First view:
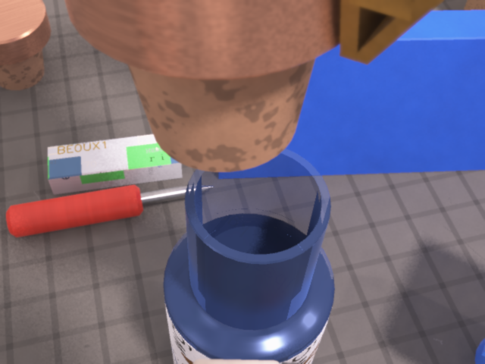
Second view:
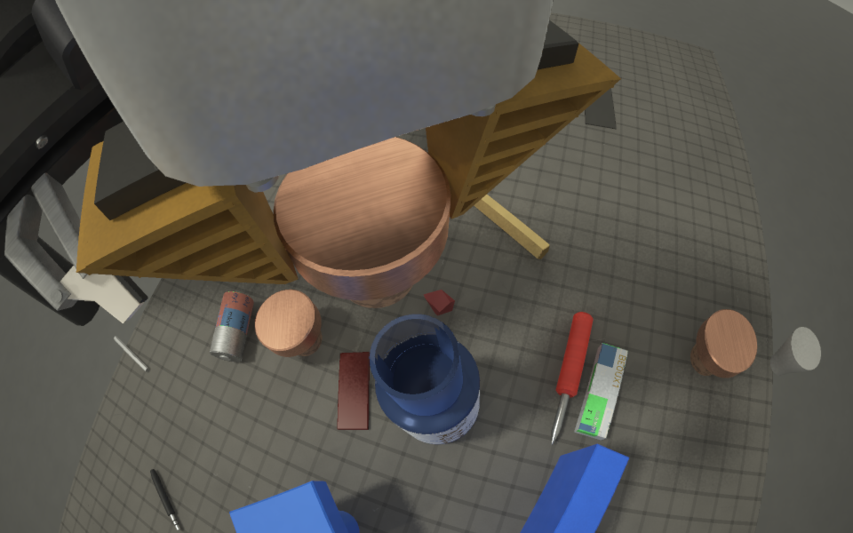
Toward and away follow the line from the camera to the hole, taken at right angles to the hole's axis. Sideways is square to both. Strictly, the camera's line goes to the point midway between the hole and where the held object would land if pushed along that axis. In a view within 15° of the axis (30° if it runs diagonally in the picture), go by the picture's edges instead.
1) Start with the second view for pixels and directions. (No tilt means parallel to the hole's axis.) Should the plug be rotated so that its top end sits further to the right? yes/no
no
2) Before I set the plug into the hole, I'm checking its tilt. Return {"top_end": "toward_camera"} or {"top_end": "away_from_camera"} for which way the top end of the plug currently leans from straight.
{"top_end": "toward_camera"}
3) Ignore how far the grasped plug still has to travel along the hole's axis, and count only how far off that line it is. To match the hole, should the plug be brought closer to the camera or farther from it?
Closer
